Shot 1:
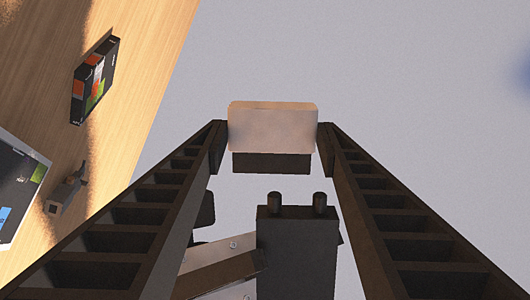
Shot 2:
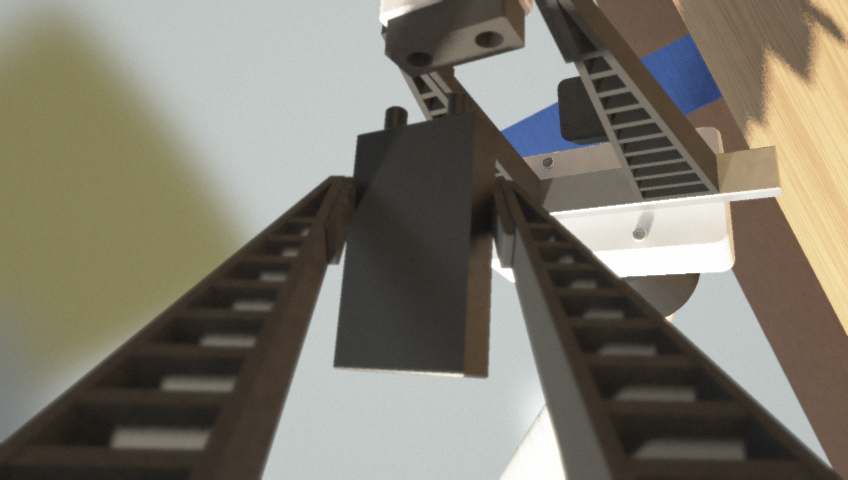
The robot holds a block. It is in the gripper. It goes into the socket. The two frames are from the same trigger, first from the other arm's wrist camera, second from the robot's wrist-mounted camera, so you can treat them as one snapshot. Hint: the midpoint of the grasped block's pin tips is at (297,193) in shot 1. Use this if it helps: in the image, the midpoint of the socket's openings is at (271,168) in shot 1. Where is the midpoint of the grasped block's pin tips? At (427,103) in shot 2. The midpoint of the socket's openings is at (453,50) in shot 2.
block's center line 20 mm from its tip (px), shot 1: (295,241)
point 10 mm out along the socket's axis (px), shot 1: (270,192)
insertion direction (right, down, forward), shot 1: [0.02, -0.96, -0.28]
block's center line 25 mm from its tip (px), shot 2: (420,209)
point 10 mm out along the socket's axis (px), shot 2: (451,92)
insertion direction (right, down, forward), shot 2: [0.04, -0.97, 0.25]
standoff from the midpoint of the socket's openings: 7.2 mm
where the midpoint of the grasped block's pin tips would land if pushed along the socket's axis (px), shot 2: (428,74)
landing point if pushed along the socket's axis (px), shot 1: (298,175)
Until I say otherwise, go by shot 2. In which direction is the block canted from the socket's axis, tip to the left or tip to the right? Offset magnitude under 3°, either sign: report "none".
none
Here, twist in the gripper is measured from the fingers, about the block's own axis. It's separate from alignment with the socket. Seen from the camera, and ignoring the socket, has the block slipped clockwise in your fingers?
No
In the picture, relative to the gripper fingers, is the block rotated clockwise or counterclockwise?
It's rotated counterclockwise.
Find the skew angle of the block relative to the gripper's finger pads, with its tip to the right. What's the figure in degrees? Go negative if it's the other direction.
2
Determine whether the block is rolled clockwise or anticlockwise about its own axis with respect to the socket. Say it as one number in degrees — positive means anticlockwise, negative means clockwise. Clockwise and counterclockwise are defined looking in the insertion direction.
0
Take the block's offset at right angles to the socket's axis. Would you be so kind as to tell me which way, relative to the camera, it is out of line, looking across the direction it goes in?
Away from the camera
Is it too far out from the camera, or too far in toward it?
Too far out from the camera, 10.2 mm.
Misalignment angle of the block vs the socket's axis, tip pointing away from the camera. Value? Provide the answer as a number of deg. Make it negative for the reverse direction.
0
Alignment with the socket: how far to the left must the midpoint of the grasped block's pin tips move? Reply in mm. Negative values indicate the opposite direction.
-5.2
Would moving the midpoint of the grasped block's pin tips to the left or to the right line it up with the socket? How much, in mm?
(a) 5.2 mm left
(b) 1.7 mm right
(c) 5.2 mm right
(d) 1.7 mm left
c
